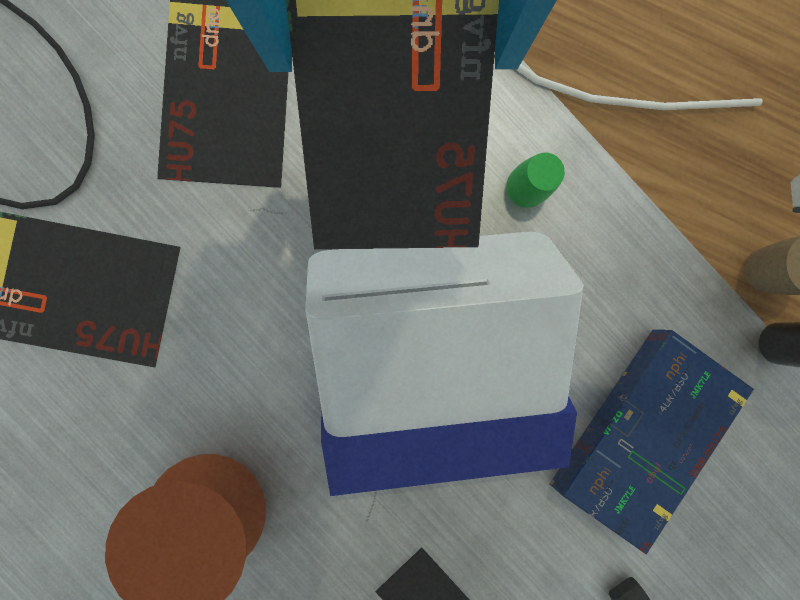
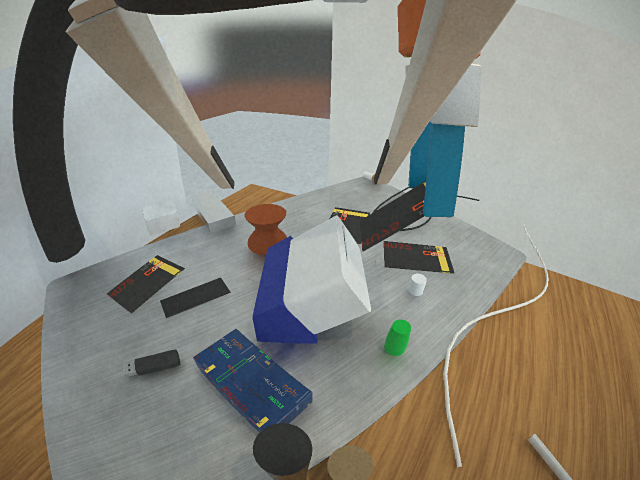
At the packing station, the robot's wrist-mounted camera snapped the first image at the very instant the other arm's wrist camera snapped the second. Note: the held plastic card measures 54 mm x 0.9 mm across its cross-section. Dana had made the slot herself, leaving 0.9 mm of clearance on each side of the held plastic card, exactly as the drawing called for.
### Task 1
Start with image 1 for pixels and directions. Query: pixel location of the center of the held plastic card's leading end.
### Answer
(396, 248)
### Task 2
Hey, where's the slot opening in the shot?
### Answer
(406, 289)
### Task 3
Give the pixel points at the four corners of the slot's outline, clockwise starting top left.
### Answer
(323, 295), (486, 279), (488, 283), (323, 300)
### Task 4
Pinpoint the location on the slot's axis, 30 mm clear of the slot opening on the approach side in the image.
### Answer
(402, 207)
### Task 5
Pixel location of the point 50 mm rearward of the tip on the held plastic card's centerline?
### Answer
(394, 93)
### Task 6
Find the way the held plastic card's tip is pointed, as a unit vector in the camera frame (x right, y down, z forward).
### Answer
[0.01, 0.80, 0.60]
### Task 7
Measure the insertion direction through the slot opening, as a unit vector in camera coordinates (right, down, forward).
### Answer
[0.05, 0.85, 0.53]
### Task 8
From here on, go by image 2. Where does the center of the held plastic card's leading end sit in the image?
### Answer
(361, 235)
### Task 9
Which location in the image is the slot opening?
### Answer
(345, 241)
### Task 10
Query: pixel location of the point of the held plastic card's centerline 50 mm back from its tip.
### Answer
(410, 205)
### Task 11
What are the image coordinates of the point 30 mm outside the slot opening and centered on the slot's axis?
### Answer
(375, 226)
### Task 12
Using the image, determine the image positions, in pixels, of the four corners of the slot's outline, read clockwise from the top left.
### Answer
(342, 224), (343, 226), (348, 262), (347, 260)
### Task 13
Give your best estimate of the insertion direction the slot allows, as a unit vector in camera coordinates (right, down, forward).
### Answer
[-0.84, 0.45, 0.29]
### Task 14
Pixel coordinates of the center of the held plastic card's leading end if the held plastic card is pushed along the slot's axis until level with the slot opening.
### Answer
(346, 242)
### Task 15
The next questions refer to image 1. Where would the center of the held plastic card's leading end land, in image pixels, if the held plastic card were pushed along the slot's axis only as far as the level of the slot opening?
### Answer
(398, 286)
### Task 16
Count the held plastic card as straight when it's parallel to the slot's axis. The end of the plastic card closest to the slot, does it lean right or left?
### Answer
It leans left.
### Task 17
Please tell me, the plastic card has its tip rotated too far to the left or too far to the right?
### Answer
Too far to the left.
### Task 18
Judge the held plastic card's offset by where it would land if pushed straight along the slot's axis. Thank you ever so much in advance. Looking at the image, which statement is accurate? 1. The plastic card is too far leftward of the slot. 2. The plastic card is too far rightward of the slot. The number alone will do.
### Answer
1
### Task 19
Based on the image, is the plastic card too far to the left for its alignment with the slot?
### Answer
Yes
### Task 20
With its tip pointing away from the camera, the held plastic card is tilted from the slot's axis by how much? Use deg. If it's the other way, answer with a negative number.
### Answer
4
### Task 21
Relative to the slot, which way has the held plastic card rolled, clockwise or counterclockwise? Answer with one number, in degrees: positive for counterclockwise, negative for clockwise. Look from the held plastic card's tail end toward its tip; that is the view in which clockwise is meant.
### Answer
-6
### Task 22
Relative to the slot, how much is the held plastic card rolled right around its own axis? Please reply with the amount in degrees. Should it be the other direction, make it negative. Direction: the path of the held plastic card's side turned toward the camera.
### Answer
-6
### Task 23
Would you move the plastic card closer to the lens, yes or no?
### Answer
Yes
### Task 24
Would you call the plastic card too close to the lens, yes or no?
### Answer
No
